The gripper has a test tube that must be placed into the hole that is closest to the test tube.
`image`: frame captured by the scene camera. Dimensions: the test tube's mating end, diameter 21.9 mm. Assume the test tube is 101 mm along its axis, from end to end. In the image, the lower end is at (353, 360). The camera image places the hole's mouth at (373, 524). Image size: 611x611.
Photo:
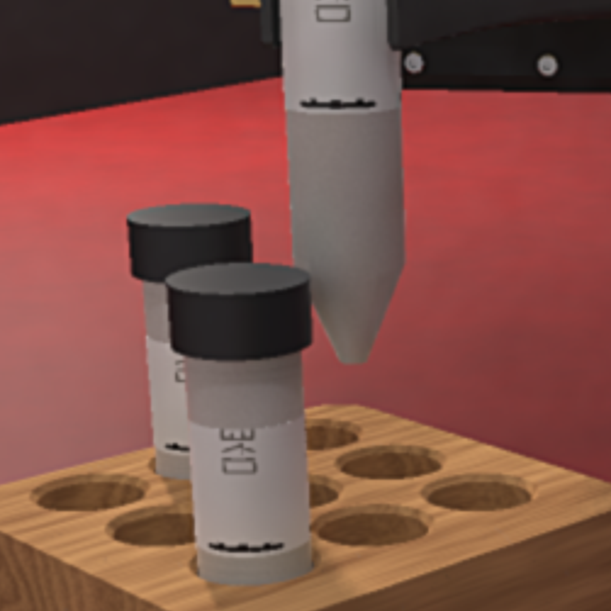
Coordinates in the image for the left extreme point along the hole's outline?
(317, 526)
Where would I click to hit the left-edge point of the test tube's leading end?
(339, 361)
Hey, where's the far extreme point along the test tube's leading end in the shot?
(353, 357)
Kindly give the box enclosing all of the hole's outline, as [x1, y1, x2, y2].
[317, 506, 428, 543]
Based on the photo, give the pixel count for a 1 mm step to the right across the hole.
4.9
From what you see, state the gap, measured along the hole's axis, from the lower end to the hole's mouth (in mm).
34.7
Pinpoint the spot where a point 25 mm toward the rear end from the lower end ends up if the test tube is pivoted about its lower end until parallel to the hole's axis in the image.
(348, 235)
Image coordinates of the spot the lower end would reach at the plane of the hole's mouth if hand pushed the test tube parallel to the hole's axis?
(360, 525)
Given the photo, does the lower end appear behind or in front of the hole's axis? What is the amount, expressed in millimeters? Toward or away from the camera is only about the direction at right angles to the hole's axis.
0.1 mm in front
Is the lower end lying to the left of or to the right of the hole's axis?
left
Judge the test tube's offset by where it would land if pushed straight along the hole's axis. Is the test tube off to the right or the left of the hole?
It's off to the left.
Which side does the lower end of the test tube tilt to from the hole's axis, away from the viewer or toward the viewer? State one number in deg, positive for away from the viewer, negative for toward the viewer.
0
